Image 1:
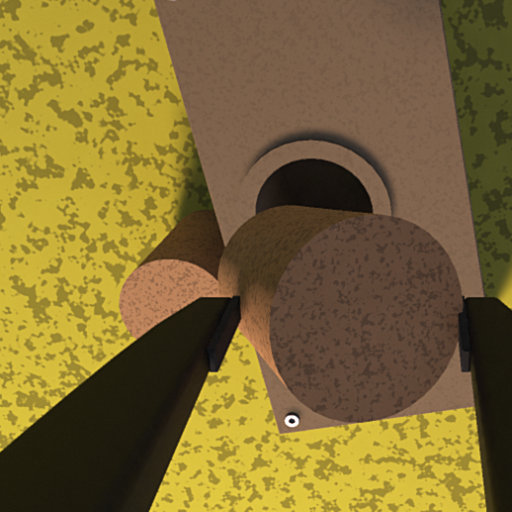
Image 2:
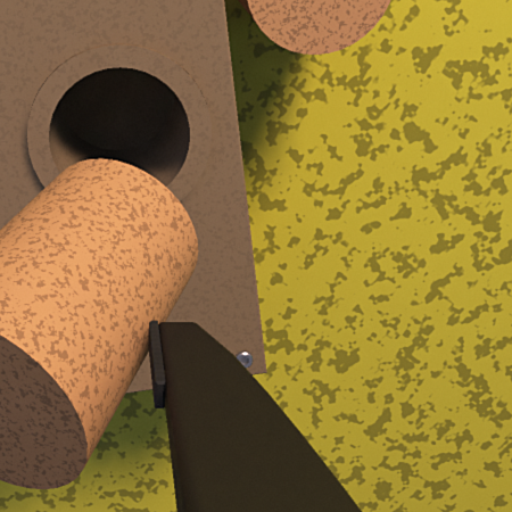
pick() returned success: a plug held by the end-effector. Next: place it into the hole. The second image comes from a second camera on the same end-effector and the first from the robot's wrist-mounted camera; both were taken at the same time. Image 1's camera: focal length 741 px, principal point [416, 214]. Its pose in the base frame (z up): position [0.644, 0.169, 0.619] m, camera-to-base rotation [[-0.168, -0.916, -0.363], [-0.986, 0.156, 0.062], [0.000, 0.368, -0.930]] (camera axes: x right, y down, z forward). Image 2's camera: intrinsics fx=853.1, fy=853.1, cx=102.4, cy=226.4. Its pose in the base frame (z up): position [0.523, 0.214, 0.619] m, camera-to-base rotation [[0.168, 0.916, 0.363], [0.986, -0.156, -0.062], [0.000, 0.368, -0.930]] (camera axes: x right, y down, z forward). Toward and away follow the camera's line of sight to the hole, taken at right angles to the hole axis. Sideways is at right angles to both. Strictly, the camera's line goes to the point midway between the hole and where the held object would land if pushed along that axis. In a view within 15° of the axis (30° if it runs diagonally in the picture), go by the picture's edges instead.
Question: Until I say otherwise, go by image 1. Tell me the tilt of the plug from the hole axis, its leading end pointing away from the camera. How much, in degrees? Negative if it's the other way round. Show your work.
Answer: Leading end at [288, 275]
30 mm back along its center line: [339, 302]
If it were straight, that would be at [261, 352]
The difference has a component of 59.0 px closer to the camera
At about 4.98 px/mm, that's 59.0 / 4.98 = 11.8 mm
Its rear end leans asin(11.8 / 30) = 23° that way, so its leading end points farther from the camera
Final answer: 23
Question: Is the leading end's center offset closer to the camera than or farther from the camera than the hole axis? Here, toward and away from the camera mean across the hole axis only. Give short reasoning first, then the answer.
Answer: Image 1: leading end at [288, 275], hole at [314, 214]
Image 2: leading end at [120, 231], hole at [119, 137]
Let g be the gap along the axis, d the offset away from image 1's camera, and s the offset to the right in image 1
s ≈ -1.0 mm
In image 1 it looks 13.9 mm out along the axis: 0.39 g + 0.92 d + 0.01 s = 13.9
In image 2 it looks 16.6 mm out along the axis: 0.27 g - 0.87 d - 0.41 s = 16.6
Solving: g = 45.9 mm, d = -4.4 mm
Final answer: closer
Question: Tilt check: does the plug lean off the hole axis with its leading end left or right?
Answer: left
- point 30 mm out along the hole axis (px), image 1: [298, 262]
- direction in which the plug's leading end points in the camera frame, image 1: [-0.45, -0.08, 0.89]
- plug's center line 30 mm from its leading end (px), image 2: [35, 339]
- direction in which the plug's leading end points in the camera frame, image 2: [0.45, -0.55, 0.70]
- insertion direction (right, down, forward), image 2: [0.00, -0.37, 0.93]
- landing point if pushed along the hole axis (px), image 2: [116, 156]
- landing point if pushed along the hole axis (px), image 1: [316, 199]
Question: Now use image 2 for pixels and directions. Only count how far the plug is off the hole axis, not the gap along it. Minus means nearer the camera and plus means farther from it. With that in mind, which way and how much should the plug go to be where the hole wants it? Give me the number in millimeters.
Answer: -4.3 mm
